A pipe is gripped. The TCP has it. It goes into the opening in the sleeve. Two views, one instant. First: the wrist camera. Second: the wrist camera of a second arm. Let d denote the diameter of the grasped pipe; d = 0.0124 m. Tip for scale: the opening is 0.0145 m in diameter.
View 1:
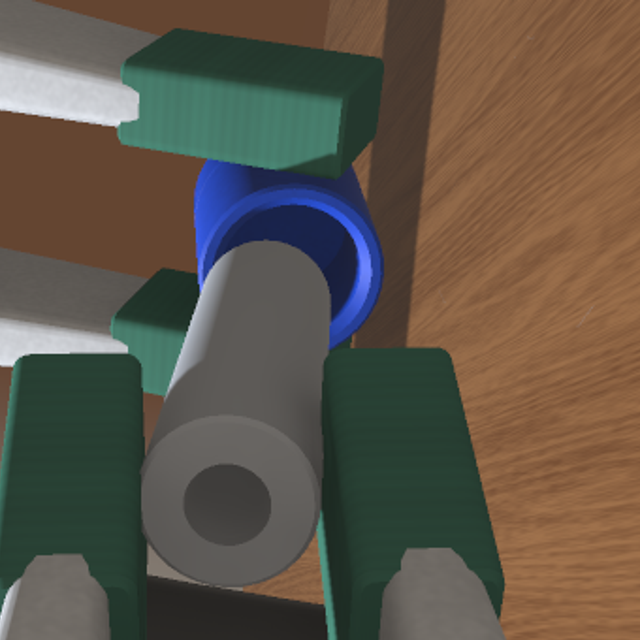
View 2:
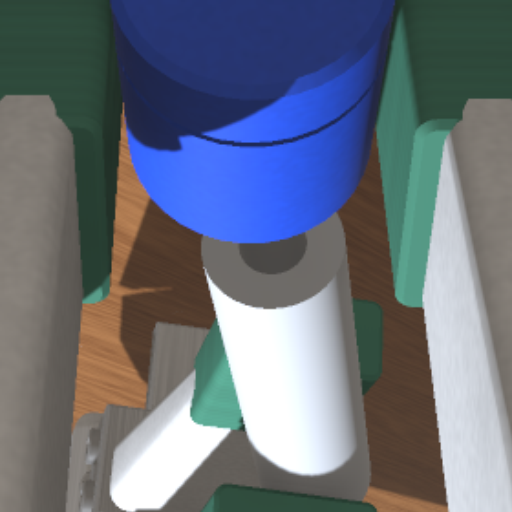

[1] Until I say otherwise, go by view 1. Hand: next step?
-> Tilt the pipe's rear end 5 degrees right and 8 degrees to the far side, pivoting on its tip. Shift the pipe 3 mm right and 3 mm to the far side. Then guide it straight in.
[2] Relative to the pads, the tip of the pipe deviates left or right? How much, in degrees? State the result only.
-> 6 degrees right
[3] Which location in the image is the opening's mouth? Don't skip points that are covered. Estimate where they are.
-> x=291, y=275
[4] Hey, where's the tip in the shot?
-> x=265, y=304
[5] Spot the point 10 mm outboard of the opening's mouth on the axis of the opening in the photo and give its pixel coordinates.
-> x=299, y=312
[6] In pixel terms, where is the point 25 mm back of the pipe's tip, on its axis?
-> x=250, y=385
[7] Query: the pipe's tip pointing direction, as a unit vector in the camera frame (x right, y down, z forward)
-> [0.09, -0.38, 0.92]
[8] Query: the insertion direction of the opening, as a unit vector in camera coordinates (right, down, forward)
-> [-0.02, -0.49, 0.87]
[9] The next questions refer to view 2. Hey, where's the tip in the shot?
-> x=272, y=243
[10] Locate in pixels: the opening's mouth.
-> x=249, y=132
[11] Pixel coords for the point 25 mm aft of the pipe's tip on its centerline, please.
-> x=296, y=371
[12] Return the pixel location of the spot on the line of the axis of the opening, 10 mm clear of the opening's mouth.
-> x=248, y=186
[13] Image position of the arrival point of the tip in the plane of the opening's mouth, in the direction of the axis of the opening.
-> x=276, y=174
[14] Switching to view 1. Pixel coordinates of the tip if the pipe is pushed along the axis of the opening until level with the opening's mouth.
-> x=257, y=254
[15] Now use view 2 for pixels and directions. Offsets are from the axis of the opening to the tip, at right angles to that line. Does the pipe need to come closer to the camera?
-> No.
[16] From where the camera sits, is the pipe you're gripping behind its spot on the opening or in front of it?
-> In front
